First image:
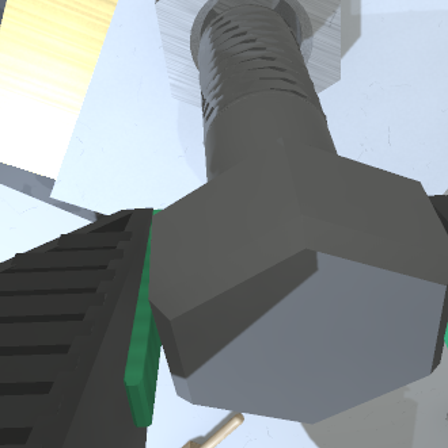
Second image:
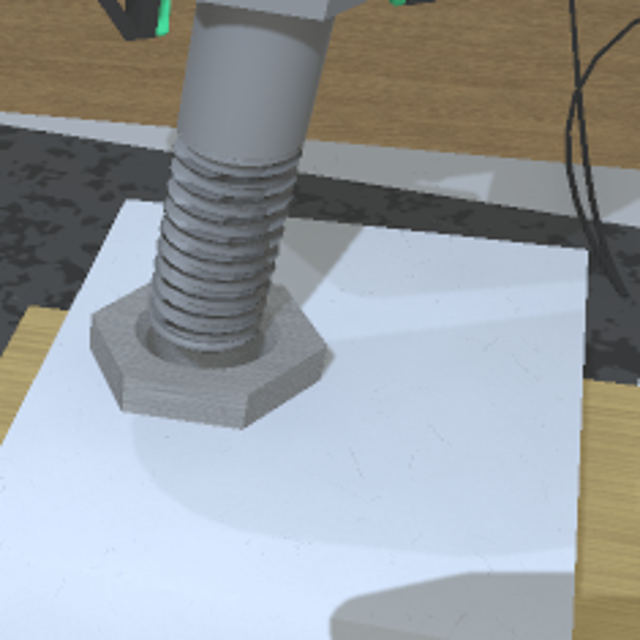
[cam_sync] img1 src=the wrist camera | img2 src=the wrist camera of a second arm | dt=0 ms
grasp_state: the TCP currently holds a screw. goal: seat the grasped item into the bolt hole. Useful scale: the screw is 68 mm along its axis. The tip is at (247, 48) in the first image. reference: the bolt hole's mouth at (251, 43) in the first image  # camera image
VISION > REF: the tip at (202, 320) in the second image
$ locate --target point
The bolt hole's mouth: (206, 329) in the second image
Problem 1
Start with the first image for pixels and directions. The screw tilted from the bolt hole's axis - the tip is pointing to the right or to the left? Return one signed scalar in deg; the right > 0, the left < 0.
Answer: -3
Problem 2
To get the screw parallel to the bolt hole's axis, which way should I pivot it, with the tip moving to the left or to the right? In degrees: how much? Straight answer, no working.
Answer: right, 3°
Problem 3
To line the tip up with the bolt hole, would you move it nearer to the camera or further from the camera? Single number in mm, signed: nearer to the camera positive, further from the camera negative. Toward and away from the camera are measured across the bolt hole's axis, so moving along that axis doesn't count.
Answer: 0
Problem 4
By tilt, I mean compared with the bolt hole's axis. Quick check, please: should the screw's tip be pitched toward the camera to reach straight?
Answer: No
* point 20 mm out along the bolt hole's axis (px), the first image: (257, 89)
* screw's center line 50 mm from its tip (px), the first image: (284, 226)
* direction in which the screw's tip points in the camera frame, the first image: [-0.07, -0.60, 0.80]
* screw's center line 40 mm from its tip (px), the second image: (252, 74)
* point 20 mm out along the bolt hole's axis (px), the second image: (221, 214)
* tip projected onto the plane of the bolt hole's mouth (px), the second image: (201, 330)
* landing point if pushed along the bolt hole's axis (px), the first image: (246, 44)
